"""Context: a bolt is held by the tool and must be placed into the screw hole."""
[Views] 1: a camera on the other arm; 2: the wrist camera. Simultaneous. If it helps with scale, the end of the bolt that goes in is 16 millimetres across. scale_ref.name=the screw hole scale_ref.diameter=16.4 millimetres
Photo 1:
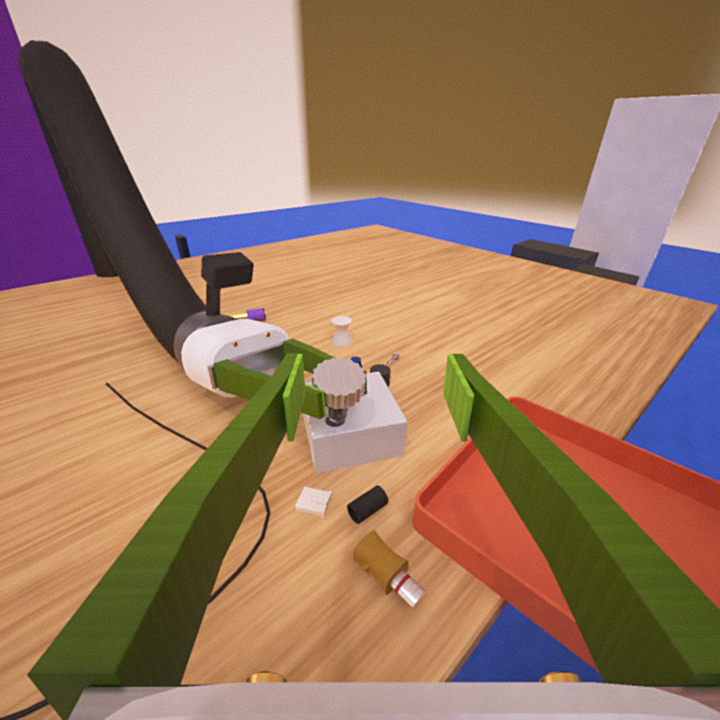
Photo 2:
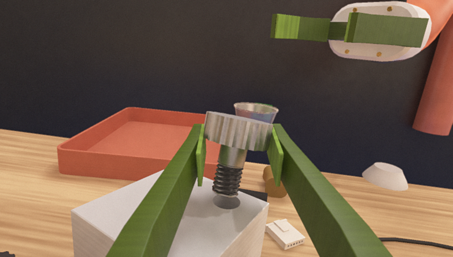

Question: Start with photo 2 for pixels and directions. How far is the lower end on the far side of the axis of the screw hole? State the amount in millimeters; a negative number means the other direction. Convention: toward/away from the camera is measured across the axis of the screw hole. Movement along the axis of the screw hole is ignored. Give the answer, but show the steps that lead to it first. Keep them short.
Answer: Photo 2: lower end at (224, 192), screw hole at (226, 201)
Photo 1: lower end at (337, 414), screw hole at (335, 420)
Let g be the gap along the axis, d the offset away from photo 2's camera, and s the offset to the right in photo 2
s ≈ -1.6 mm
In photo 2 it looks 4.6 mm out along the axis: 0.85 g + 0.53 d = 4.6
In photo 1 it looks 4.1 mm out along the axis: 0.76 g - 0.5 d - 0.42 s = 4.1
Solving: g = 5.0 mm, d = 0.7 mm
=> 0.7
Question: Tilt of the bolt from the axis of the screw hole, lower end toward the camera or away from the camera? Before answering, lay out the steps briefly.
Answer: Lower end at (224, 192)
30 mm back along its center line: (235, 142)
If it were straight, that would be at (230, 144)
The difference has a component of 3.3 px away from the camera
At about 0.59 px/mm, that's 3.3 / 0.59 = 5.6 mm
Its rear end leans asin(5.6 / 30) = 11° that way, so its lower end points toward the camera
=> toward
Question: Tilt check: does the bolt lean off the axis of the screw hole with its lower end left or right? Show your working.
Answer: Lower end at (224, 192)
30 mm back along its center line: (235, 142)
If it were straight, that would be at (230, 144)
The difference has a component of 4.8 px right
At about 1.79 px/mm, that's 4.8 / 1.79 = 2.7 mm
Its rear end leans asin(2.7 / 30) = 5° that way, so its lower end points left
=> left
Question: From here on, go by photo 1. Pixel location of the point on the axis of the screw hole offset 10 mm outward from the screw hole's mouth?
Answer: (334, 410)
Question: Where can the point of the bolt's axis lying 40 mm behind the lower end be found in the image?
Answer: (339, 379)
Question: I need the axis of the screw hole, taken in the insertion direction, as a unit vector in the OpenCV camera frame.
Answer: [-0.01, 0.85, 0.52]
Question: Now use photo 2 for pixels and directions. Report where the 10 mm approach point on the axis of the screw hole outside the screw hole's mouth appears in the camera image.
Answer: (228, 185)
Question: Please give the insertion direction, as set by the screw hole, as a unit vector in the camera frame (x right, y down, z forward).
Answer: [-0.10, 0.96, 0.28]
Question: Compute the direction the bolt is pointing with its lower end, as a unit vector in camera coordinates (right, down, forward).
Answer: [-0.20, 0.98, 0.10]
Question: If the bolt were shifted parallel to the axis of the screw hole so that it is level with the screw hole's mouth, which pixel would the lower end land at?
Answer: (223, 200)
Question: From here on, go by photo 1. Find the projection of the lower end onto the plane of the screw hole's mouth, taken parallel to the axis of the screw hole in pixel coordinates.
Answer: (337, 419)
